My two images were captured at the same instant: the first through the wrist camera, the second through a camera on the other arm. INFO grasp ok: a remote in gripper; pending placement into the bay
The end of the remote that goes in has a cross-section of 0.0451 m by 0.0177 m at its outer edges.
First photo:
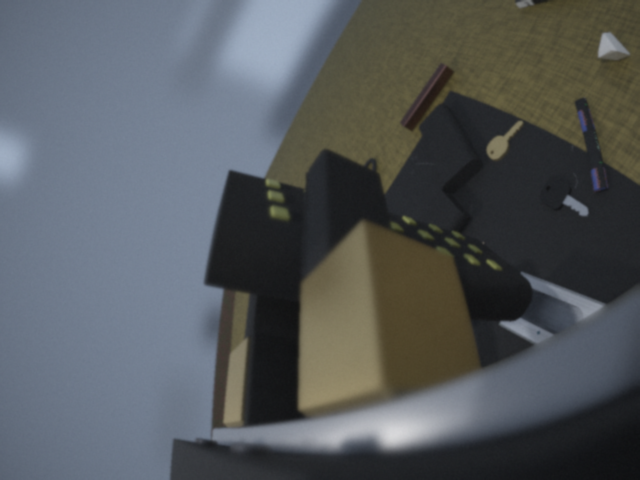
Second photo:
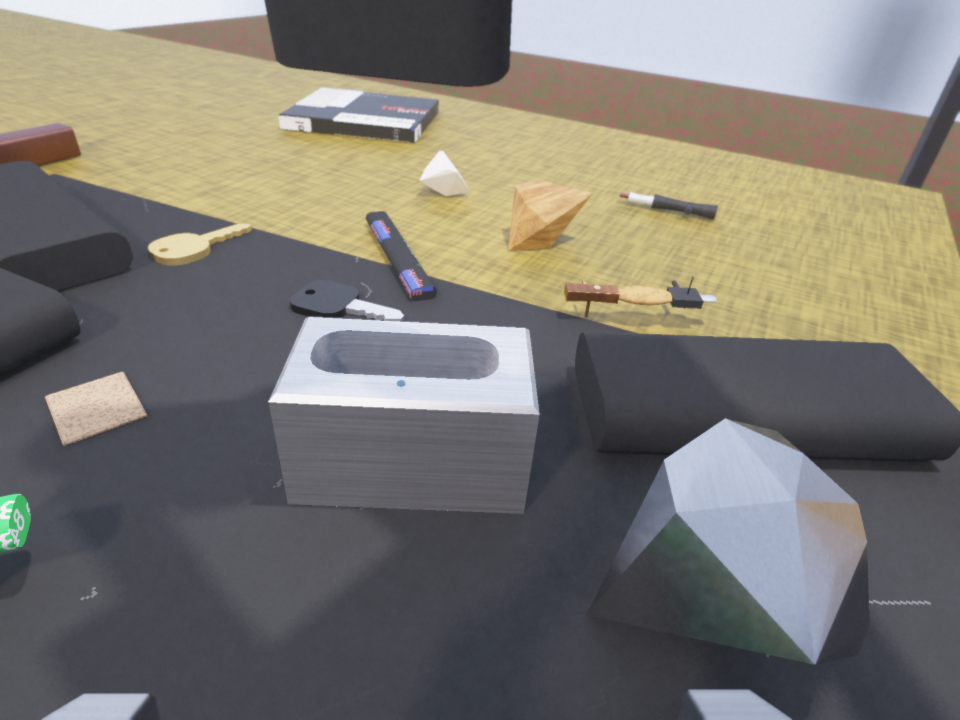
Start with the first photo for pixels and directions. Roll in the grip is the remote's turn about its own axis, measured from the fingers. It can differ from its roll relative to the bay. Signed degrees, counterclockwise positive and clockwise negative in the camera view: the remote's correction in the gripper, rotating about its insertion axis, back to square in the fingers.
-27°
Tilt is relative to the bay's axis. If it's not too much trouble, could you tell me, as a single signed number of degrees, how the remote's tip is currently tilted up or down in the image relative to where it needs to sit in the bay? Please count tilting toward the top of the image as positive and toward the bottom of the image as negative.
+6°
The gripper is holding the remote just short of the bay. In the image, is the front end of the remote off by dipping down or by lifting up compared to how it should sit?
up
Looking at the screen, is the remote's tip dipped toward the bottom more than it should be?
No
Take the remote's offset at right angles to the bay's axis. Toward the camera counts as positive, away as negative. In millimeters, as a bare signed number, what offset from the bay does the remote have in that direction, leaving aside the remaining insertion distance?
-2
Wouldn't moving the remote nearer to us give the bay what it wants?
Yes
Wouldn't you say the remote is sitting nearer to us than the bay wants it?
No
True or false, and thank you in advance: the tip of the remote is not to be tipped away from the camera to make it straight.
False
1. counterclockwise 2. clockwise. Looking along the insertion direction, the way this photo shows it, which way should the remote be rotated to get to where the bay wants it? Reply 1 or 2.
1
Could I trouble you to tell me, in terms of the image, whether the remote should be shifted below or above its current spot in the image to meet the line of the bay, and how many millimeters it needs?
Below, 6 mm
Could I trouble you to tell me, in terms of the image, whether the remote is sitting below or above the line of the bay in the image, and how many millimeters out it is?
Above, 6 mm
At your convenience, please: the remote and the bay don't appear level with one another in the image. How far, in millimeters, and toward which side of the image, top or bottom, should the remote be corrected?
Toward the bottom, 6 mm
